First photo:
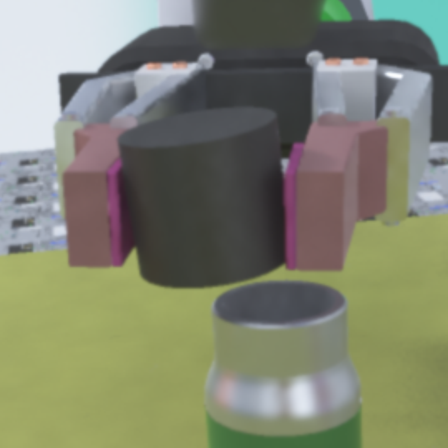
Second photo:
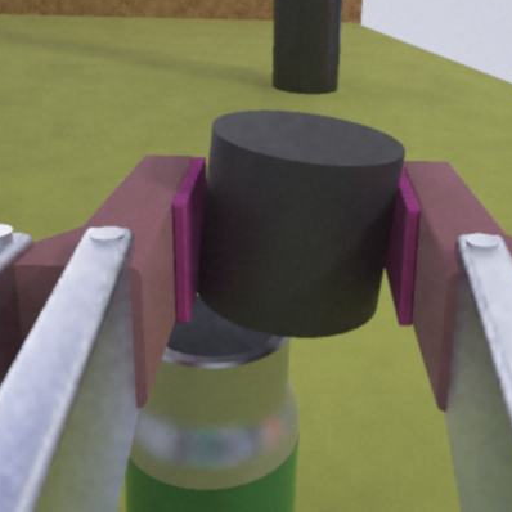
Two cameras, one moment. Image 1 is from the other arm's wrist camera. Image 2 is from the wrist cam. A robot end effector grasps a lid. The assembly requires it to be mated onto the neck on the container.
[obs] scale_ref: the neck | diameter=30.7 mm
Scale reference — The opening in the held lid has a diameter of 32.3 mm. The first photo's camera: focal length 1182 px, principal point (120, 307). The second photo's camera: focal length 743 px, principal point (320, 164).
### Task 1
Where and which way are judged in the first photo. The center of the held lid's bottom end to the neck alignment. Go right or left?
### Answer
right
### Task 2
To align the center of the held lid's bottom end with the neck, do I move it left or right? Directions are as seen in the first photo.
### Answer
right
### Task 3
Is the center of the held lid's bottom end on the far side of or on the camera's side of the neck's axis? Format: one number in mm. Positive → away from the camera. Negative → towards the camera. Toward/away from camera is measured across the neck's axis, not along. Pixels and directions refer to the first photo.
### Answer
4.1
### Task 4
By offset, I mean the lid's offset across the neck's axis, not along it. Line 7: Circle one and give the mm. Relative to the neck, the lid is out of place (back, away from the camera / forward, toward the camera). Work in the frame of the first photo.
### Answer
Back, away from the camera, 4.1 mm
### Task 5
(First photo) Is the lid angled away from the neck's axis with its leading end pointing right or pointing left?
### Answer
right
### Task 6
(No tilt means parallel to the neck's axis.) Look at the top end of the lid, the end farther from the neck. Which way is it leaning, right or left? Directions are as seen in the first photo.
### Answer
Left
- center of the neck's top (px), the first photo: (278, 301)
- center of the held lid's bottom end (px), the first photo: (215, 262)
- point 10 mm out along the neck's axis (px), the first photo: (277, 259)
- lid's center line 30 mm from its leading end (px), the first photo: (197, 133)
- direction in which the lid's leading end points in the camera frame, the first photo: [0.16, 0.93, 0.33]
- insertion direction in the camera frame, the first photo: [0.08, 0.94, 0.34]
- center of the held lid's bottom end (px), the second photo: (287, 291)
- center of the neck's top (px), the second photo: (214, 322)
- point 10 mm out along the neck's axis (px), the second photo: (215, 277)
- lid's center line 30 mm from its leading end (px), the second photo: (308, 144)
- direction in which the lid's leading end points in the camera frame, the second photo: [-0.14, 0.95, 0.29]
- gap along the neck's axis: 8.8 mm
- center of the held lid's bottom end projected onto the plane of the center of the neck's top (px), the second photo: (285, 331)
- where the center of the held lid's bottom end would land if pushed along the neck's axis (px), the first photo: (217, 298)
